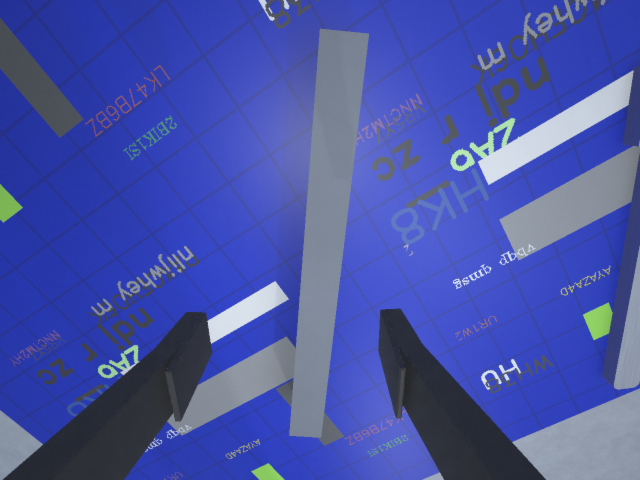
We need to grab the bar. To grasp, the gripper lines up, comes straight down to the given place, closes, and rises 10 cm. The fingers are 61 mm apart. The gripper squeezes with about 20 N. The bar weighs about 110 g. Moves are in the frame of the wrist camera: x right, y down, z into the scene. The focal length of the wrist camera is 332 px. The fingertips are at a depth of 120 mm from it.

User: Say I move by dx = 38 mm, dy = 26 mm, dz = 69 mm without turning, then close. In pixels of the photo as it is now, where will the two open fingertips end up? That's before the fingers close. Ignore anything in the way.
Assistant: (316, 344) and (423, 342)

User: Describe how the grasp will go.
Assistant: A finger hits the bar on the way in.
